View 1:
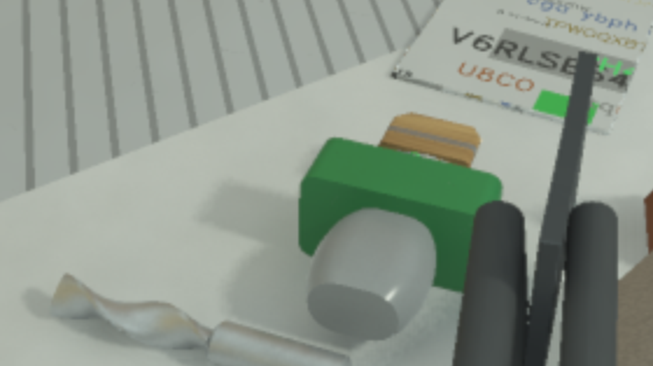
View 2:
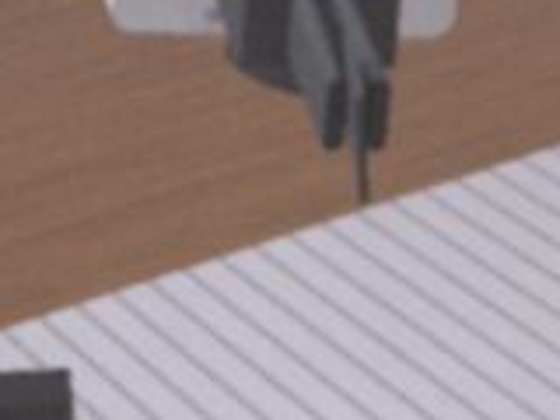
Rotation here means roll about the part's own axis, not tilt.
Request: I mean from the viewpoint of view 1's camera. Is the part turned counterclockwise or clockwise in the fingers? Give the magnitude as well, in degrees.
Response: 7° clockwise
